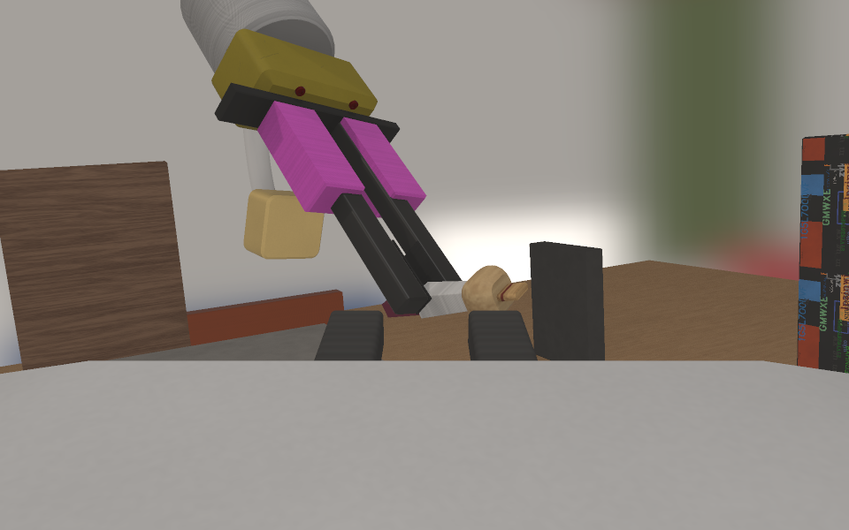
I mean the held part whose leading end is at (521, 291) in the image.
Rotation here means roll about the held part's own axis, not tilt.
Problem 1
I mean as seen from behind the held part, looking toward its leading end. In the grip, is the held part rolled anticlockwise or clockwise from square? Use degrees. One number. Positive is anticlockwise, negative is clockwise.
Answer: -29
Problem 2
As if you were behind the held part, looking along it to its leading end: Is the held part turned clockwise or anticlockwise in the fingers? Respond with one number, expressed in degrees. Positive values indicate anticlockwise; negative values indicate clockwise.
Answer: -29
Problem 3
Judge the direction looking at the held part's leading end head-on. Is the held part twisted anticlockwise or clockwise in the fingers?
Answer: Anticlockwise
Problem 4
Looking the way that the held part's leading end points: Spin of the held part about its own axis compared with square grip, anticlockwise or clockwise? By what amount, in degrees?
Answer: Clockwise, 29°
